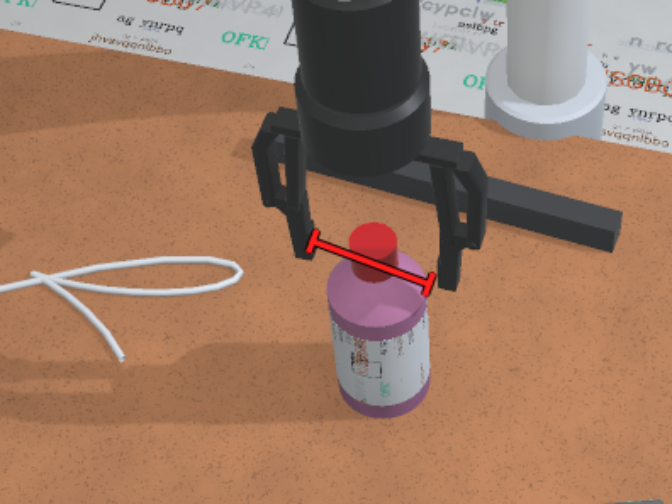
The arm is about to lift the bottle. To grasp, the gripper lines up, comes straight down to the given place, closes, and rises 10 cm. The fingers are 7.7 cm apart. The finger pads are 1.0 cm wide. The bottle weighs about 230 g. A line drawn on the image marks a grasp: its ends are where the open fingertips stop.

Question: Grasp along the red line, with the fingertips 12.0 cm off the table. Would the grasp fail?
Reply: No.
